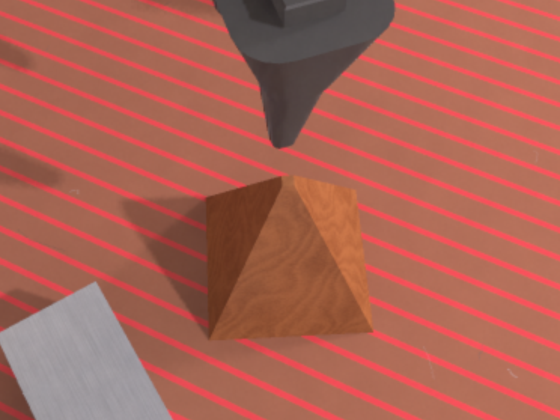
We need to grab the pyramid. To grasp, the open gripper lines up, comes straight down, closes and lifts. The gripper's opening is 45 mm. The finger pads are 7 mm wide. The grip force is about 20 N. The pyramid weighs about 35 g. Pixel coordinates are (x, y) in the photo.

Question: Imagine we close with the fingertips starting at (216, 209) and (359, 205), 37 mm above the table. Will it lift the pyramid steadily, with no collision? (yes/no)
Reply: yes
